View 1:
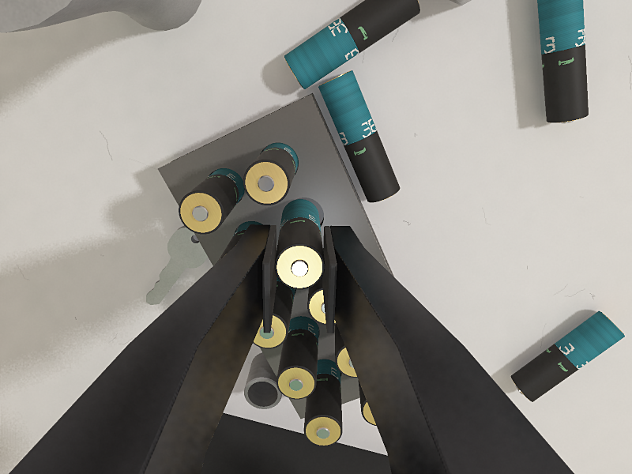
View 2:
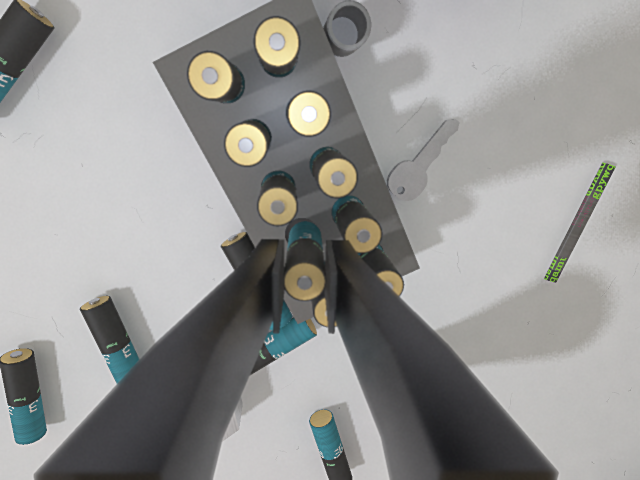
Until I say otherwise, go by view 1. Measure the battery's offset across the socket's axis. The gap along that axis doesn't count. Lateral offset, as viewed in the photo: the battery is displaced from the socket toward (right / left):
Left
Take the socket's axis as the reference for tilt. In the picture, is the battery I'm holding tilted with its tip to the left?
Yes
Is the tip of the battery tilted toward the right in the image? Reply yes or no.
no
